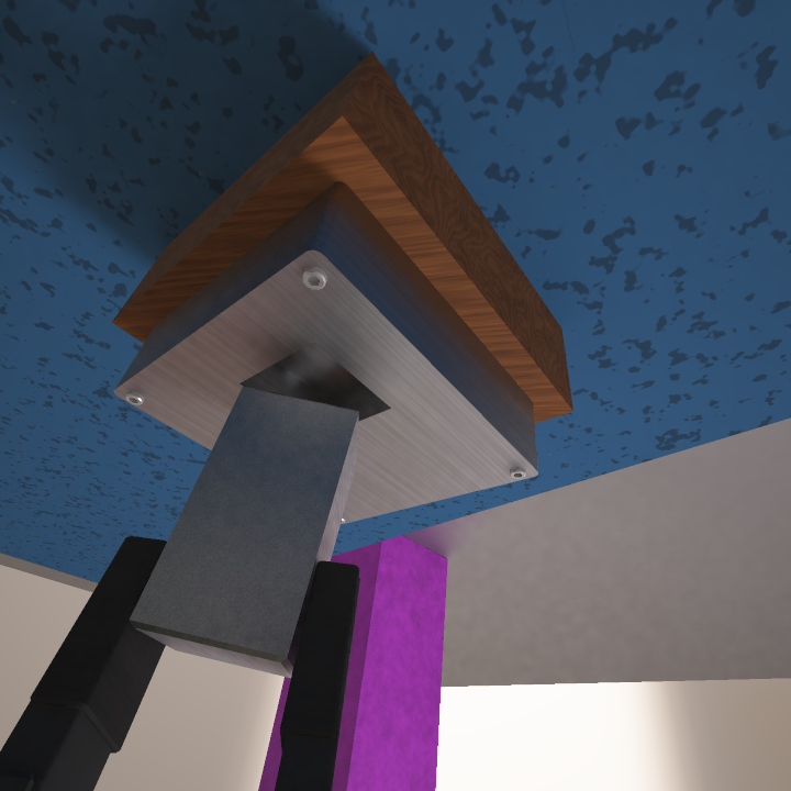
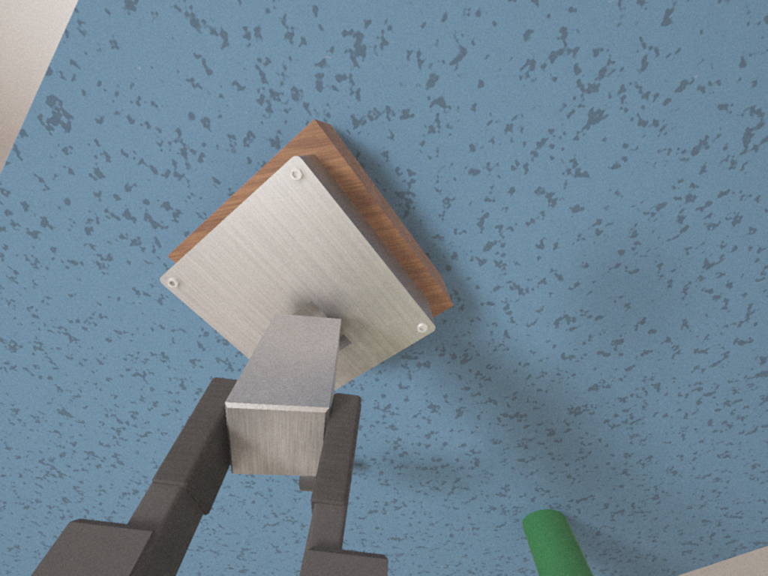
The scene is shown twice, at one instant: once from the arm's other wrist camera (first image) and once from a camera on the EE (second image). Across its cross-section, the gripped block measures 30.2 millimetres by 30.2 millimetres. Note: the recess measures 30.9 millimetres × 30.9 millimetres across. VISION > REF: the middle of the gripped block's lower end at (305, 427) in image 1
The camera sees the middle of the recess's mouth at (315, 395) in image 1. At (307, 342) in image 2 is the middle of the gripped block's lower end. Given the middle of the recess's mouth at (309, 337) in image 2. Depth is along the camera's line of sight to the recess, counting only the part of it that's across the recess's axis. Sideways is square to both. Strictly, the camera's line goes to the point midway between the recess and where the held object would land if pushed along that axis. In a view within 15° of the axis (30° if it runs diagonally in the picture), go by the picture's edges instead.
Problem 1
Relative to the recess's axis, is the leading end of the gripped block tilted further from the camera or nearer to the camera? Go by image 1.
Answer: Nearer

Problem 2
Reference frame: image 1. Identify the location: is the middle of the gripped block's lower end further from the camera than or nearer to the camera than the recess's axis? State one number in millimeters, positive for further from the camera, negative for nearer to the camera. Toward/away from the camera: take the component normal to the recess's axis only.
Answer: 4

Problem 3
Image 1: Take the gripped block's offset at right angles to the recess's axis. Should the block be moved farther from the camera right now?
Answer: No

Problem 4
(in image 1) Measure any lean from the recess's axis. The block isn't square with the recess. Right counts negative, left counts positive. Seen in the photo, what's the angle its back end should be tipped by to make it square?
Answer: -3°
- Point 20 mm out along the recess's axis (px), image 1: (298, 455)
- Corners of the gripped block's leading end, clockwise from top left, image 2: (277, 314), (339, 319), (335, 368), (278, 364)
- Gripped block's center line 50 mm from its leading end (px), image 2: (283, 425)
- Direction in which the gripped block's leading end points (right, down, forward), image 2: [-0.06, -0.39, 0.92]
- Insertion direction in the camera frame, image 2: [0.01, -0.43, 0.90]
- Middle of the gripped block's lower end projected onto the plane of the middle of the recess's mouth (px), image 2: (312, 332)
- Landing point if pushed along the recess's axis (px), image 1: (312, 402)

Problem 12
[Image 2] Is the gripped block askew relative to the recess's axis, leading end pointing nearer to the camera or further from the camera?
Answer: Further

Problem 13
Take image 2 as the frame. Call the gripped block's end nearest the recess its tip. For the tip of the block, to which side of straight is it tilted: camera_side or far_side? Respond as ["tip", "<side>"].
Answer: ["tip", "far_side"]

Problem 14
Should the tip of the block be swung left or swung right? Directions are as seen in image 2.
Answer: It should be swung right.

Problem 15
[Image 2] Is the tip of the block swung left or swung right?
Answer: It's swung left.
